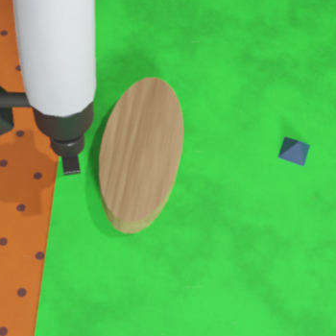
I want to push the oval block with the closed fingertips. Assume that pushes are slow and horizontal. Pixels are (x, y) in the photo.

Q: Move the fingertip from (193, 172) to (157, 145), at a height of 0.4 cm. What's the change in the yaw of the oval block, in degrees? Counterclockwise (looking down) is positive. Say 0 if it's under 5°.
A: 24
